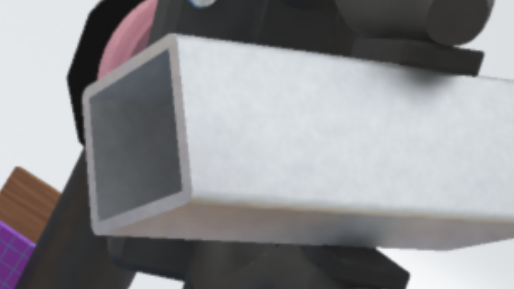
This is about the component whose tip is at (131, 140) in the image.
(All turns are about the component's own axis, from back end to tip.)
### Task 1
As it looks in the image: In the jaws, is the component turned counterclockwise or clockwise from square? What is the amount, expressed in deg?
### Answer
Counterclockwise, 29 degrees

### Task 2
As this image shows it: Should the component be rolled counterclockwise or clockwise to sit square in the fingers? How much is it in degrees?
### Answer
Clockwise, 29 degrees

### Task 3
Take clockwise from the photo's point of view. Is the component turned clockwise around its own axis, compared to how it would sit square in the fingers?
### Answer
No

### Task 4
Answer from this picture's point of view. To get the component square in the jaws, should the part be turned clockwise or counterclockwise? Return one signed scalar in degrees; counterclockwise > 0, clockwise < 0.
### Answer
-29
